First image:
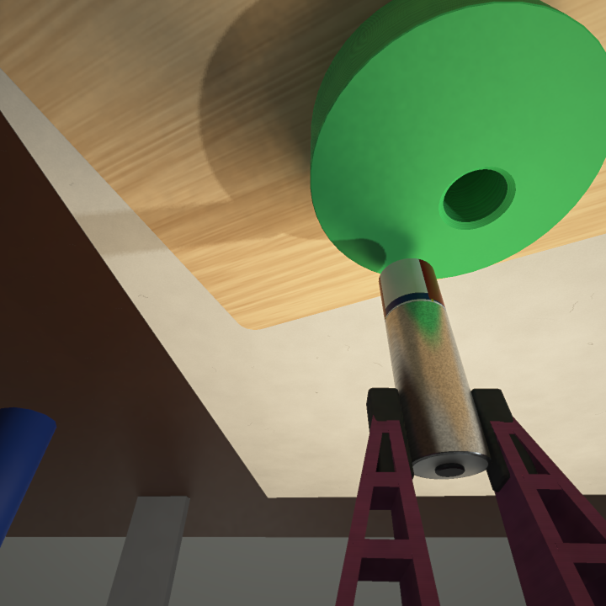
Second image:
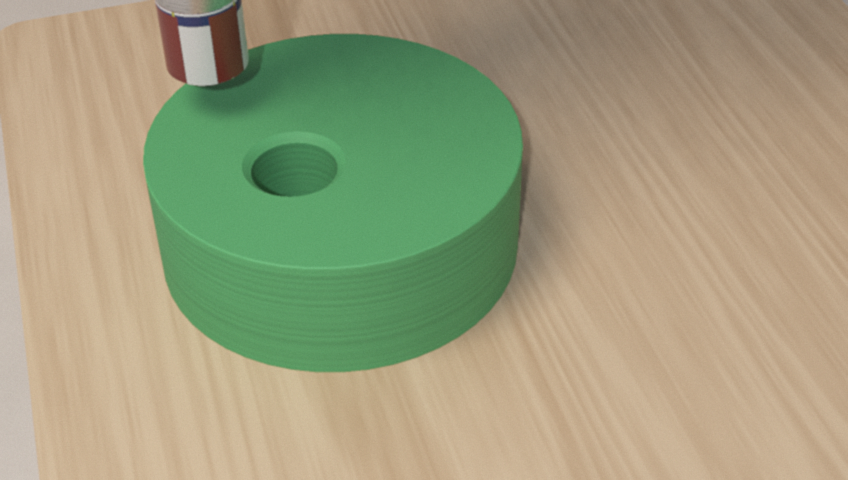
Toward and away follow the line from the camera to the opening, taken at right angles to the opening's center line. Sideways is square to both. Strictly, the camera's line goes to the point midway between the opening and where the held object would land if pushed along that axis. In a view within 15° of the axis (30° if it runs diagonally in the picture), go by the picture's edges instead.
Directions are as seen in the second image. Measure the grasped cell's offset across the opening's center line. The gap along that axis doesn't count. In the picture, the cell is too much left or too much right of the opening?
Too much left

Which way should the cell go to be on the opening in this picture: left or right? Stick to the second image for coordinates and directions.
right

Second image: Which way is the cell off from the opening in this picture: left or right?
left

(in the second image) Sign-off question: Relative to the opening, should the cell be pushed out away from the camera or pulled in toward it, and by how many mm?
In toward the camera, 28.4 mm
